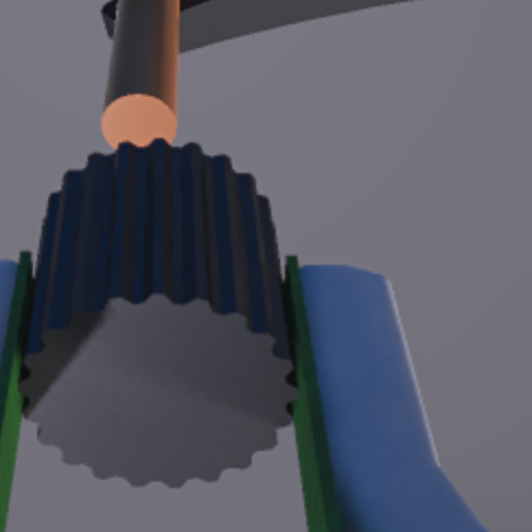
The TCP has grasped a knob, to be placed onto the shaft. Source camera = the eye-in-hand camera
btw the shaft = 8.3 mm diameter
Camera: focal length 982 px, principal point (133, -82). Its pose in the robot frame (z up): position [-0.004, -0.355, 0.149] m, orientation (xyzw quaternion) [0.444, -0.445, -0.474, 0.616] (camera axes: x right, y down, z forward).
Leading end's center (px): (158, 230)
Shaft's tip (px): (138, 126)
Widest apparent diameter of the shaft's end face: 75 px
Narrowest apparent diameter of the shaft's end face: 62 px
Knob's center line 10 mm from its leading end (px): (157, 318)
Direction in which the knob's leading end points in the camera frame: [0.03, -0.43, 0.90]
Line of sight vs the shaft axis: 36 degrees
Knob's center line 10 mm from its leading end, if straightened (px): (154, 316)
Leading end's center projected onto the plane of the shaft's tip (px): (163, 108)

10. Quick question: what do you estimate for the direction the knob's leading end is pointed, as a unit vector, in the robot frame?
[-0.95, -0.21, -0.23]

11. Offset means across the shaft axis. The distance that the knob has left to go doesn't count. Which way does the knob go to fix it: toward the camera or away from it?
Away from the camera, 2.6 mm.

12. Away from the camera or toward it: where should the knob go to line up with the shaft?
Away from it

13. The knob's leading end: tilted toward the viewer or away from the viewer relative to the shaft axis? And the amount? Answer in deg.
1 degree toward

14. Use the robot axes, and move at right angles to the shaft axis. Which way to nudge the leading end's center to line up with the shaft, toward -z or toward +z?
+z

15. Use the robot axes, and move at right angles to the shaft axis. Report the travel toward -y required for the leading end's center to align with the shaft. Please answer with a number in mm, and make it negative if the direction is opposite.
-2.8

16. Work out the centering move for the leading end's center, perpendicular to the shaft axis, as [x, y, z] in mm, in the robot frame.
[-1.1, 2.8, 2.0]
